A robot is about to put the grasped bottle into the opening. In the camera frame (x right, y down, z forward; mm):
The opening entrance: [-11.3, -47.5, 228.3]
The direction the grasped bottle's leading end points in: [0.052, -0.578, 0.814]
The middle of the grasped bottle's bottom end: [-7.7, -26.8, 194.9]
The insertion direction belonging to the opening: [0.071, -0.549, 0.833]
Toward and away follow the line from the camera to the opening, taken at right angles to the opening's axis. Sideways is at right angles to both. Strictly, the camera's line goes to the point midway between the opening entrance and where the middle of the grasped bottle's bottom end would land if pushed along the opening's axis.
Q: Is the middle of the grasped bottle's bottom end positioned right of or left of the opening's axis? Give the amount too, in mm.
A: Right, 5.9 mm

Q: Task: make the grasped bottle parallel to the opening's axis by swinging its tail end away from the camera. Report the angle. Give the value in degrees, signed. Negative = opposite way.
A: -2

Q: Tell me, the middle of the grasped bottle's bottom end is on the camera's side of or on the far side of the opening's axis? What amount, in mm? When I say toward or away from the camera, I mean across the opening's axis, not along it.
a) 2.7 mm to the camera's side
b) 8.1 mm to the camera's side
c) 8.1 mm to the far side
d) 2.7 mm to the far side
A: a

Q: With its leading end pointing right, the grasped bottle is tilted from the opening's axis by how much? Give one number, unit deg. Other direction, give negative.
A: -2
